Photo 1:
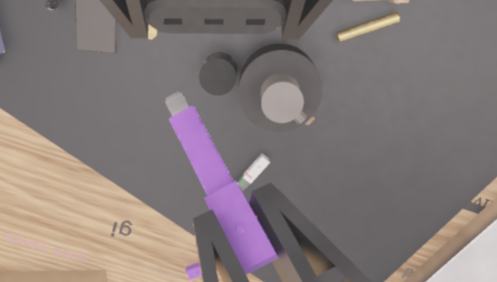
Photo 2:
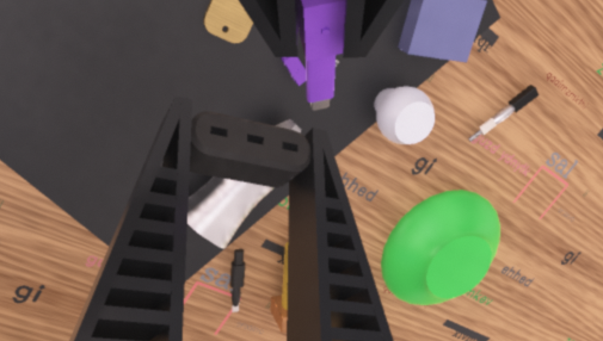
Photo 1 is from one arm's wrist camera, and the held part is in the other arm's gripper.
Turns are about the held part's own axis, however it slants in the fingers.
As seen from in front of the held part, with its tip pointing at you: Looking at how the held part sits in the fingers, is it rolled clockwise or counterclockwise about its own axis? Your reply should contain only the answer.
clockwise

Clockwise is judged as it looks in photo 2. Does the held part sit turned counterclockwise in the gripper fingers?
yes
